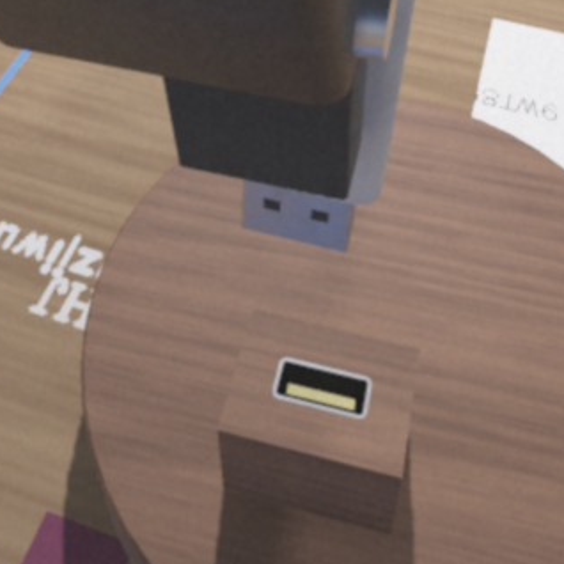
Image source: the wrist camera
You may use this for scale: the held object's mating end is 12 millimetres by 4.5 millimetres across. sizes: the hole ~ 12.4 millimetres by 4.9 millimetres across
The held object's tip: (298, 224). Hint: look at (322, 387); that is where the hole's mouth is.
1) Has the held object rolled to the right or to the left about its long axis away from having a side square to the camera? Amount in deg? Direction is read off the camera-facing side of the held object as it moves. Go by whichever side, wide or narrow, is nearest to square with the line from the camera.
left, 10°
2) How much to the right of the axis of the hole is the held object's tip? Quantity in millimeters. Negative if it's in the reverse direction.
-3.9
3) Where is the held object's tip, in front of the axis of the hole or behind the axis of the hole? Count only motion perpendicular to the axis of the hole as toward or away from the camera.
in front
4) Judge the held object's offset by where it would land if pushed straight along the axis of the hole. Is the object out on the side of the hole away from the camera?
No
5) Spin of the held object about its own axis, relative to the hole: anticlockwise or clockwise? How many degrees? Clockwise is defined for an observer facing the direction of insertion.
0°
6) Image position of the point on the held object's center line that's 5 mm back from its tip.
(300, 197)
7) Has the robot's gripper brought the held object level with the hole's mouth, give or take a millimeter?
no
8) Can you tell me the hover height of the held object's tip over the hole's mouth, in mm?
40.1 mm
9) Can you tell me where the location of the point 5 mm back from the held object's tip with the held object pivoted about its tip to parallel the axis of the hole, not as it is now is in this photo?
(298, 197)
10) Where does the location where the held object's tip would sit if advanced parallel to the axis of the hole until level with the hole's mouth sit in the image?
(294, 390)
